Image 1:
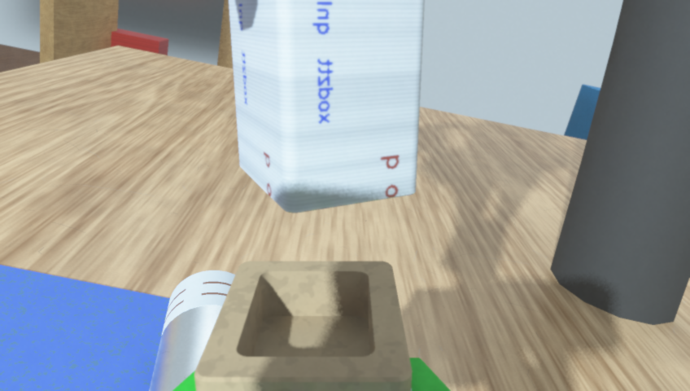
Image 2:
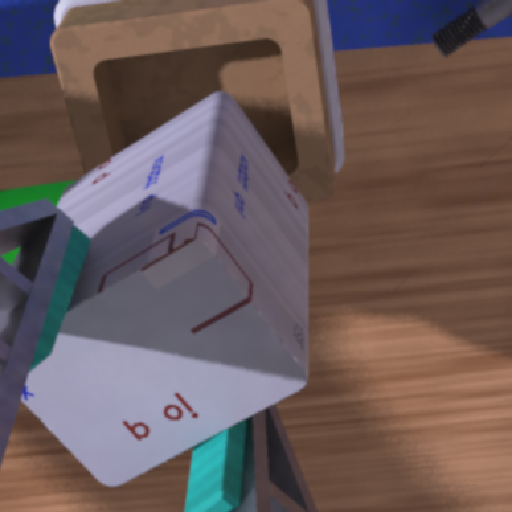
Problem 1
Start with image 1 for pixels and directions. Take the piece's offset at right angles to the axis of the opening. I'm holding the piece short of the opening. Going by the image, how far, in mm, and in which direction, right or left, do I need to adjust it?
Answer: 2.0 mm, left
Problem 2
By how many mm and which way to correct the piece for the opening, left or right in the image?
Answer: 2.0 mm left
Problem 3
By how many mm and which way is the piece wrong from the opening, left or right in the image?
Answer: 2.0 mm right
